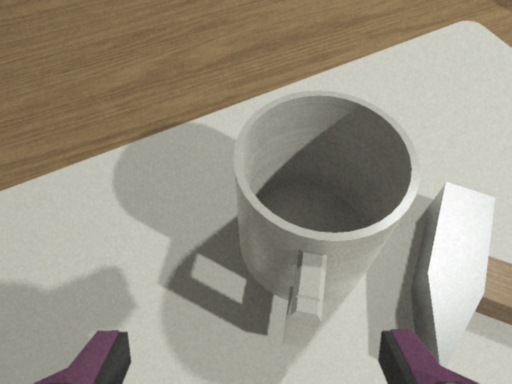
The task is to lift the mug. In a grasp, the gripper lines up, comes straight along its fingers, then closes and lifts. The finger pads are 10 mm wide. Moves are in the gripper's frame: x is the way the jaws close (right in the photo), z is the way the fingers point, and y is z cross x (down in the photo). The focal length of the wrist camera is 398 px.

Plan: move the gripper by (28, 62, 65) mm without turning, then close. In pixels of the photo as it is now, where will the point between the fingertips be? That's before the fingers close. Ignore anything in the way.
(313, 360)

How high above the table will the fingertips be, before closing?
28 mm

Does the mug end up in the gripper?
No.
